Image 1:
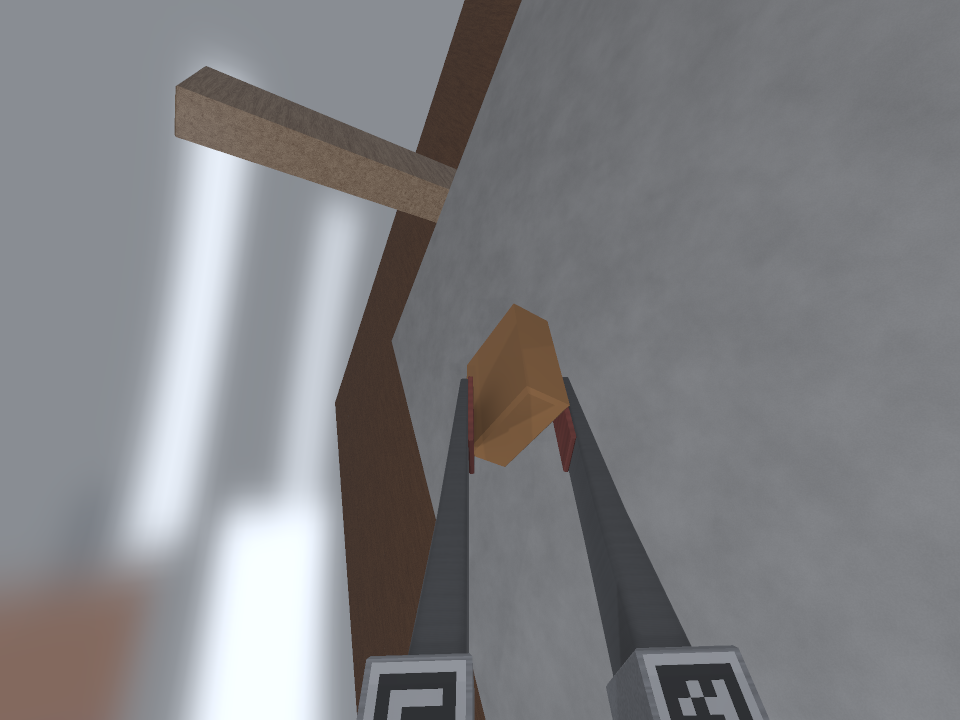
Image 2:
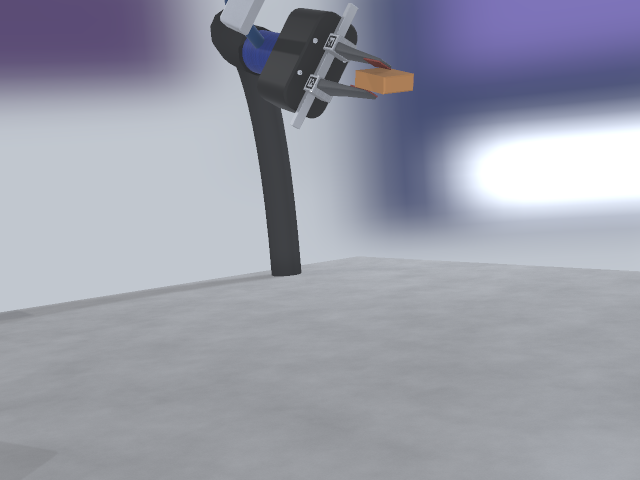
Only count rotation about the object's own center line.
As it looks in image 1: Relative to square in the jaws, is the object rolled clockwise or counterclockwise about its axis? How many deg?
31 degrees clockwise

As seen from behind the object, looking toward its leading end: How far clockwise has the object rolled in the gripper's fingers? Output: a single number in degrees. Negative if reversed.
31

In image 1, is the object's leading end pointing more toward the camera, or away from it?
away
